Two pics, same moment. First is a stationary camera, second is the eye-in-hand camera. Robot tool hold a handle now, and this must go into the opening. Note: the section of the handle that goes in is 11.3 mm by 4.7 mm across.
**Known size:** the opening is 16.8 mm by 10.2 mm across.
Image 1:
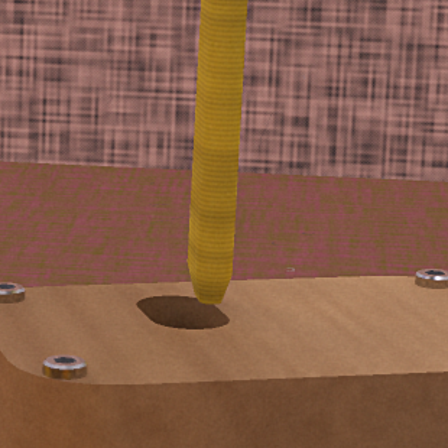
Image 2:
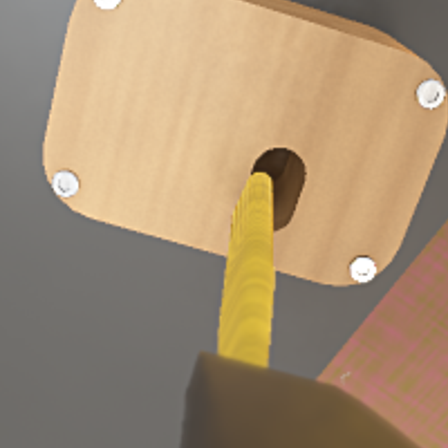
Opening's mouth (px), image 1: [182, 312]
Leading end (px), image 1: [207, 298]
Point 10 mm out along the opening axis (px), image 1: [185, 236]
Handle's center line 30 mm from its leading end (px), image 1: [220, 67]
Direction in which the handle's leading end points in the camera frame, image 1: [-0.04, 0.98, 0.20]
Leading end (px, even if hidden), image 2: [252, 194]
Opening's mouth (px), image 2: [273, 191]
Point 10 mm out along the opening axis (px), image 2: [275, 206]
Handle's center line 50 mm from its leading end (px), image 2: [246, 305]
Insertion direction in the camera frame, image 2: [0.02, -0.41, 0.91]
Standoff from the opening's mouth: 1.3 mm
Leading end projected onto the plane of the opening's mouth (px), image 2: [252, 192]
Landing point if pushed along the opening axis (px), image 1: [207, 308]

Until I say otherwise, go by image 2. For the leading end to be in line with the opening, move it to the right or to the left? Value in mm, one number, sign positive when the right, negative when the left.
4.0

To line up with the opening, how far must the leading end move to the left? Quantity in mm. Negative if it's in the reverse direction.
-4.0

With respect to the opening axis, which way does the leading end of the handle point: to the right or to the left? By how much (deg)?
Right, 2 deg

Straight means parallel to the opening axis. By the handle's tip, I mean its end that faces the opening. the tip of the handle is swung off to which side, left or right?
right

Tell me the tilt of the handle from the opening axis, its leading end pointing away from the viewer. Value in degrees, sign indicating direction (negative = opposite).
-1

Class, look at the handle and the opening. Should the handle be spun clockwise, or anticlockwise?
anticlockwise

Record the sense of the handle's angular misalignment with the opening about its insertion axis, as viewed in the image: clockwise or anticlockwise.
clockwise
